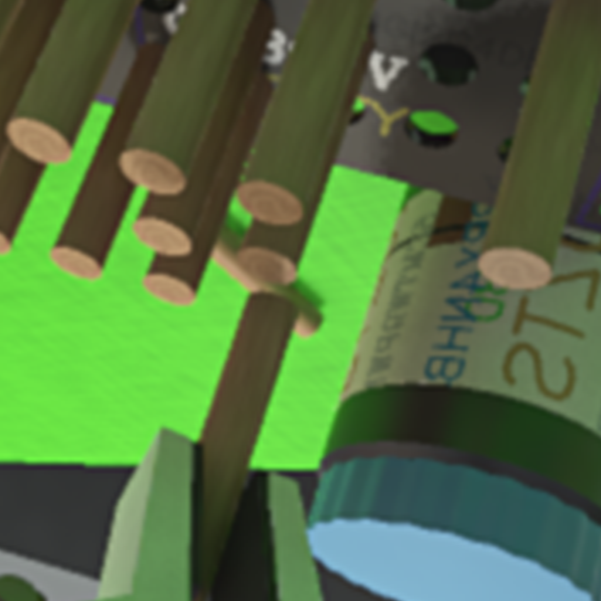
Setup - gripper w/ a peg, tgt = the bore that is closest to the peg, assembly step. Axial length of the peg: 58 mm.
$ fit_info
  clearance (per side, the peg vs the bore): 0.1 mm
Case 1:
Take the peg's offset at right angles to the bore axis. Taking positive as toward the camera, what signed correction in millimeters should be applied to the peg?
+1.7 mm
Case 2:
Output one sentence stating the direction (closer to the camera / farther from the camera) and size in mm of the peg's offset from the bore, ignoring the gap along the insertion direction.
The peg is 1.7 mm farther from the camera.
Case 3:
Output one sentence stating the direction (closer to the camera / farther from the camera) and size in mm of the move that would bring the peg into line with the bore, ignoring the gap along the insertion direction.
Move it 1.7 mm closer to the camera.
